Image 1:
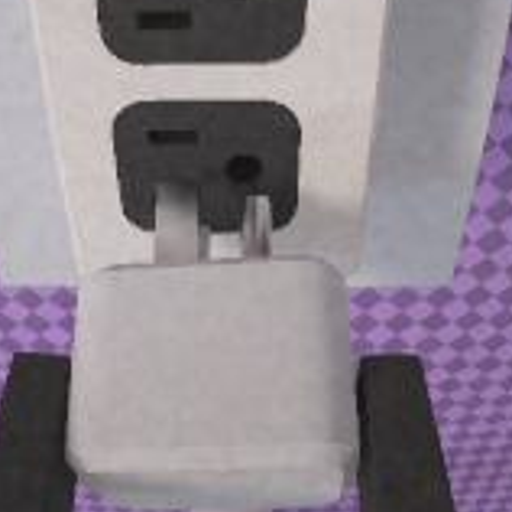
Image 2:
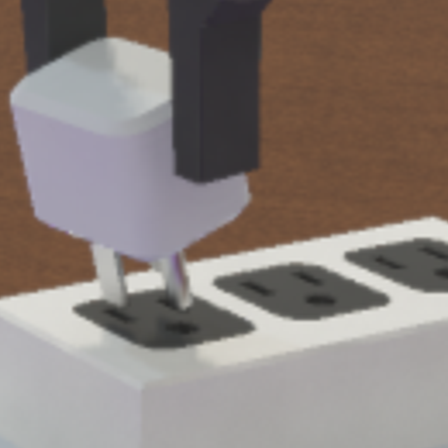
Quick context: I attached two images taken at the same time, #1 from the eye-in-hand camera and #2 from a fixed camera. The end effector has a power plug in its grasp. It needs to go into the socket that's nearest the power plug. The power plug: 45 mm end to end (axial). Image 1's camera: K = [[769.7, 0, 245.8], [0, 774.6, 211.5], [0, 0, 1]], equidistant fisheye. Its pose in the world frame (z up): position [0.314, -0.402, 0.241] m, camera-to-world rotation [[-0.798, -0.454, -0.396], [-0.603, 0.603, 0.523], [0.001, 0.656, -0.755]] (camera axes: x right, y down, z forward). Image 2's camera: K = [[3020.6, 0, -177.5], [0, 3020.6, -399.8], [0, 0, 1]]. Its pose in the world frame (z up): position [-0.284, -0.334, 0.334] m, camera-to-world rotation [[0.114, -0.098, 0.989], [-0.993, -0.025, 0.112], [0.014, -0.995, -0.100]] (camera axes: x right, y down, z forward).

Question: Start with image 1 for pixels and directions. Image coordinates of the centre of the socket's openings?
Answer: (207, 171)
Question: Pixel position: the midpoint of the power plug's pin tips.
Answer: (217, 203)
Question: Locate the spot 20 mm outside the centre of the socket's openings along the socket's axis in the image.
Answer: (202, 259)
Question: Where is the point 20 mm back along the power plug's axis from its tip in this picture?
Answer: (217, 319)
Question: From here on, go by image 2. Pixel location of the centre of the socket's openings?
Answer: (163, 318)
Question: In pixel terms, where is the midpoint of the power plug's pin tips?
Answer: (160, 296)
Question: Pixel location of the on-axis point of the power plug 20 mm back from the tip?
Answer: (140, 200)
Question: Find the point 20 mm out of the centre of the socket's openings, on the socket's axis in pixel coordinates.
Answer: (166, 214)
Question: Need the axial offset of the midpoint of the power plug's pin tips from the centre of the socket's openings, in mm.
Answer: 5.1
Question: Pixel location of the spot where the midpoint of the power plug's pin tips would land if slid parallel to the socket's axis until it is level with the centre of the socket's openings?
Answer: (159, 322)
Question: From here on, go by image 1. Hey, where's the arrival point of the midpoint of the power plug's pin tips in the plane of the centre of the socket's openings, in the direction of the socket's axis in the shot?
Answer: (218, 182)
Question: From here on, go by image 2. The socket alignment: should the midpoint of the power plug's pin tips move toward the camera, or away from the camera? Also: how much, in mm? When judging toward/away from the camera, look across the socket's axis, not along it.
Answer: 2.8 mm away
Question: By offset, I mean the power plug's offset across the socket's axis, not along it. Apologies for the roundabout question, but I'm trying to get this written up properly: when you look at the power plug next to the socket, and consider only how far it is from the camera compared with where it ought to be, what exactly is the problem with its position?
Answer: It's too close to the camera
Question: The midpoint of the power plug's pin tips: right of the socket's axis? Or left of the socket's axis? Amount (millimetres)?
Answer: 0.8 mm left
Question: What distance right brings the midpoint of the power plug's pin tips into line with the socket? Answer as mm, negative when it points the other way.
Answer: 0.8
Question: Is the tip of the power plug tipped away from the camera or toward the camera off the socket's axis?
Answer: Away
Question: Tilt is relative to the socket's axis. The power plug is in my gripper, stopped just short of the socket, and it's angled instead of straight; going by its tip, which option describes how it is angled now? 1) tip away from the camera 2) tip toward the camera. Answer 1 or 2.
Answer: 1
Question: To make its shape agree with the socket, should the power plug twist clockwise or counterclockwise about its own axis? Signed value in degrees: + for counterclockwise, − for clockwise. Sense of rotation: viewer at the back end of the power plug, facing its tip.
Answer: -5
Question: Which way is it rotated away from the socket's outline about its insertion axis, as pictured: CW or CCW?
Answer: CCW
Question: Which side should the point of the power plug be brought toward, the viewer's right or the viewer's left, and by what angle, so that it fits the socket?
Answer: The viewer's left, 12°
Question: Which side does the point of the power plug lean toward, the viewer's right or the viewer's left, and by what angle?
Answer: The viewer's right, 12°
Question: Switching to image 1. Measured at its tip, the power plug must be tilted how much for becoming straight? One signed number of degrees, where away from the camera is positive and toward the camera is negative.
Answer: +16°
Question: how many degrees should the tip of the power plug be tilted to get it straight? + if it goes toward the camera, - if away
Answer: -16°
